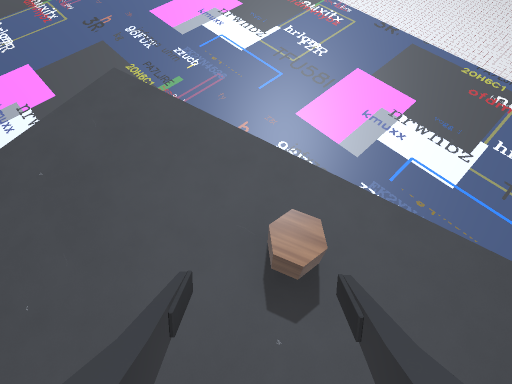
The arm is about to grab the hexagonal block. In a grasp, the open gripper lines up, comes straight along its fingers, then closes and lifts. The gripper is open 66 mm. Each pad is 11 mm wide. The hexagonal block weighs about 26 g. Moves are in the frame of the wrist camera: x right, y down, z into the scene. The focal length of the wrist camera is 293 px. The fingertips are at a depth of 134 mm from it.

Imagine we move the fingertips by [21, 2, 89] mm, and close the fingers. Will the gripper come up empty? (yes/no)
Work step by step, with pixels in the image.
Open fingertips: [244, 248] and [331, 249]
Their height above the table: 17 mm
Way in: clear.
The fingers overlap it by 25 mm from their tips.
Width at the pads: 38 mm
Once gripped, the pads press on it head-on.
Weight: about 26 g
Center of mass: [295, 244]
The pads can hold that.
Answer: no
